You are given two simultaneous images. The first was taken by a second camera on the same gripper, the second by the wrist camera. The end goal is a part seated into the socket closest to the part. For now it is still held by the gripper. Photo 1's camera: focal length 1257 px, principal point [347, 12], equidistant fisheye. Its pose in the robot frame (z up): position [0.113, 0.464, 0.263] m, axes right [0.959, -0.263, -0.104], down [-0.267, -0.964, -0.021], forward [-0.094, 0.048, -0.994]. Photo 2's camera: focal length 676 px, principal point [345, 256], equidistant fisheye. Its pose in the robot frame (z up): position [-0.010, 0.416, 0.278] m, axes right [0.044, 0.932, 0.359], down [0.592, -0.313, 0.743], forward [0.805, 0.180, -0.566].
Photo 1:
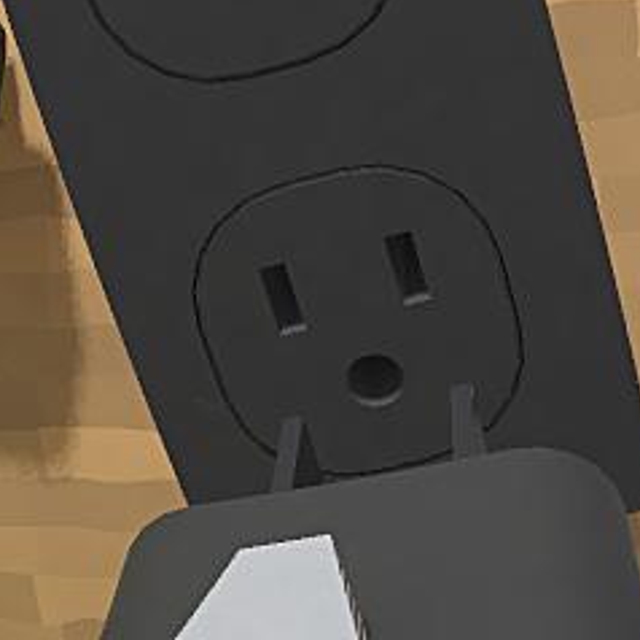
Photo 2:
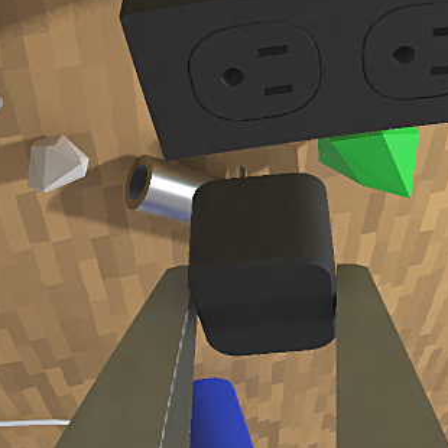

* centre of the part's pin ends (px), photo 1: [401, 487]
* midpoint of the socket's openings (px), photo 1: [358, 330]
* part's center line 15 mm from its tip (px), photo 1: [398, 612]
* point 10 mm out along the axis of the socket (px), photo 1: [355, 376]
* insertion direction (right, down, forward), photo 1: [0.04, -0.19, 0.98]
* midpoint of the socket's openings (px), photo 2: [255, 73]
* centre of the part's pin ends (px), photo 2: [262, 169]
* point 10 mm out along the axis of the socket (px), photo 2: [257, 98]
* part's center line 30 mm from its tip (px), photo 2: [265, 275]
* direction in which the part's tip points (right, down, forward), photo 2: [-0.10, -0.79, 0.61]
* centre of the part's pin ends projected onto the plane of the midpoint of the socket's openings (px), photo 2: [255, 87]
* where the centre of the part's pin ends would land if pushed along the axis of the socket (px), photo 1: [402, 323]
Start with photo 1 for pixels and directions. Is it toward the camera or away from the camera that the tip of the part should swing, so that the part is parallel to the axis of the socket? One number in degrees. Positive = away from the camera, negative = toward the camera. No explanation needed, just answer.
3
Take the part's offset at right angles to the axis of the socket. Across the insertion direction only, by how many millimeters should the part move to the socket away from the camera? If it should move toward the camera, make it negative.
+0.9 mm
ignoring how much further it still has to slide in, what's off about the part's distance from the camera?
it's too close
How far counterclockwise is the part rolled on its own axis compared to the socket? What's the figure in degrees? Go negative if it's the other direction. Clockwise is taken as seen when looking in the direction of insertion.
-2
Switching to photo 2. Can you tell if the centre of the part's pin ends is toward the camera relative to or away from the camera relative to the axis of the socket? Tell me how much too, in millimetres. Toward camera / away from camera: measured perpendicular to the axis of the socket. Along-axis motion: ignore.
away, 4.4 mm
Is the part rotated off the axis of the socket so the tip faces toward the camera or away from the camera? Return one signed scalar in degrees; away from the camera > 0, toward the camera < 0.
1
